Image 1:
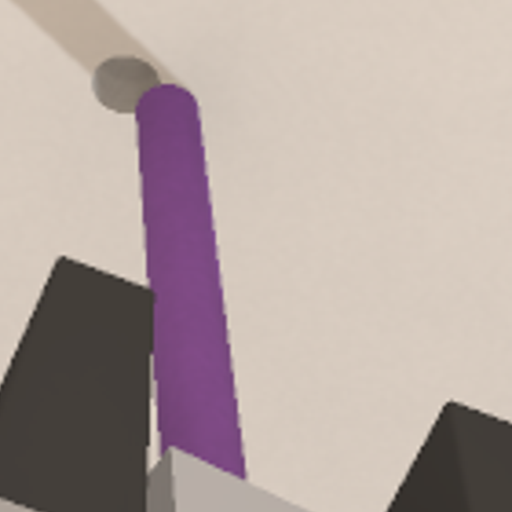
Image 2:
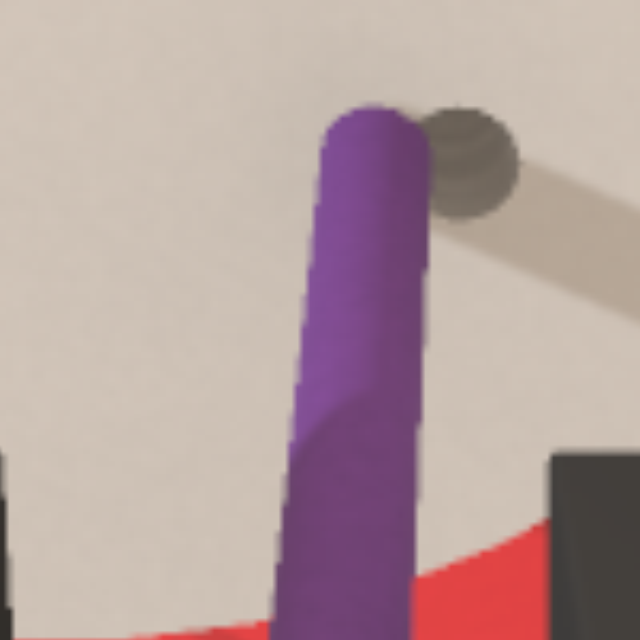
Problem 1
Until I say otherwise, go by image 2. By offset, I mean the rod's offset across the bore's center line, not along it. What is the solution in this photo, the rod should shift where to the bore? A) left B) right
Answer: B

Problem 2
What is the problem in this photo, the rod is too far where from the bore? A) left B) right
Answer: A

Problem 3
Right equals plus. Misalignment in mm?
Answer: -3.3 mm

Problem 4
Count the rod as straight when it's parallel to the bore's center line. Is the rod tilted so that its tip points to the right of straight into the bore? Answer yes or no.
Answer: yes

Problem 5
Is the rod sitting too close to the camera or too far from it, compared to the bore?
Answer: Too close

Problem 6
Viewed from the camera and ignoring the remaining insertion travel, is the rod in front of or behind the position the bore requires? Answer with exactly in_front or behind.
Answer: in_front

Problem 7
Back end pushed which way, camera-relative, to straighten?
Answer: Toward the camera.

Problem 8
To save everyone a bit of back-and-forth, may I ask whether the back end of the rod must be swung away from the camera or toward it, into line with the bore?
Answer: Toward
